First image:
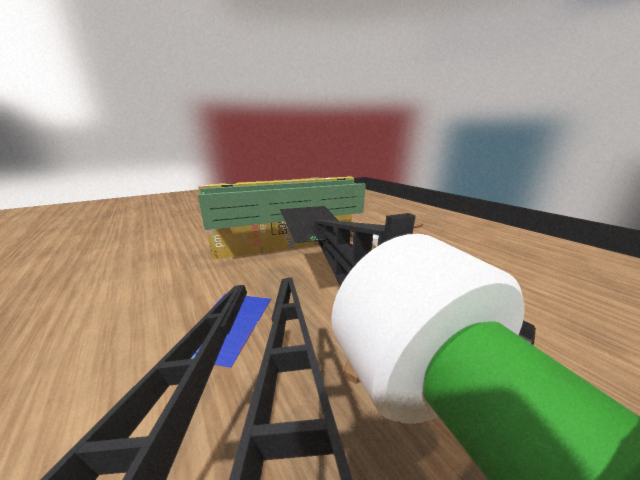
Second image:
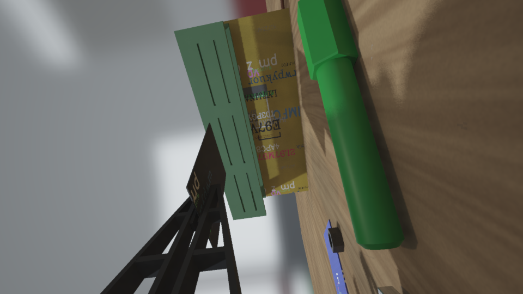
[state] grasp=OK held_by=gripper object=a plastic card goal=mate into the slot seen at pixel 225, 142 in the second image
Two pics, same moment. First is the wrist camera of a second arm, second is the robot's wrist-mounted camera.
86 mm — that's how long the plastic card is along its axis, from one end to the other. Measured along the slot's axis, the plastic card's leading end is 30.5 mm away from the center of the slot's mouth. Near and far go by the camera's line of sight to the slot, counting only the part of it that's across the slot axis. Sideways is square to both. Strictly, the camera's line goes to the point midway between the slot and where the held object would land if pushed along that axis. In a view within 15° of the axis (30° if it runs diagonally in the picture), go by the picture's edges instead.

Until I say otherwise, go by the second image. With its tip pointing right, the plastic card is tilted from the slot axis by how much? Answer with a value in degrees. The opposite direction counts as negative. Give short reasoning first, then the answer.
Tip at (218, 149)
50 mm back along its center line: (211, 184)
If it were straight, that would be at (205, 182)
The difference has a component of 5.7 px right
At about 1.44 px/mm, that's 5.7 / 1.44 = 4.0 mm
Its tail end leans asin(4.0 / 50) = 5° that way, so its tip points left
Answer: -5

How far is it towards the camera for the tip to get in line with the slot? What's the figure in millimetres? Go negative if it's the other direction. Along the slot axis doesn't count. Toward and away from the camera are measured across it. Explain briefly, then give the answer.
The second image: tip at (218, 149), slot at (225, 142)
The first image: tip at (302, 207), slot at (290, 202)
Let g be the gap along the axis, d the offset away from the second image's camera, and s the offset to the right in the second image
s ≈ -4.1 mm
In the second image it looks 8.1 mm out along the axis: 0.45 g + 0.89 d + 0.02 s = 8.1
In the first image it looks 14.7 mm out along the axis: 0.33 g - 0.9 d + 0.28 s = 14.7
Solving: g = 30.7 mm, d = -6.3 mm
Answer: -6.3

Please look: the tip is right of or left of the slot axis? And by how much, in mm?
left, 4.1 mm
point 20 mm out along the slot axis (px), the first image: (294, 206)
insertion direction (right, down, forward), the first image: [-0.34, -0.38, 0.86]
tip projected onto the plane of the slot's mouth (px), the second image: (223, 136)
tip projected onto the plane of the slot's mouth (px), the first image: (296, 201)

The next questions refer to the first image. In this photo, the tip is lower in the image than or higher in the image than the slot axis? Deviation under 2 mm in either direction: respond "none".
none
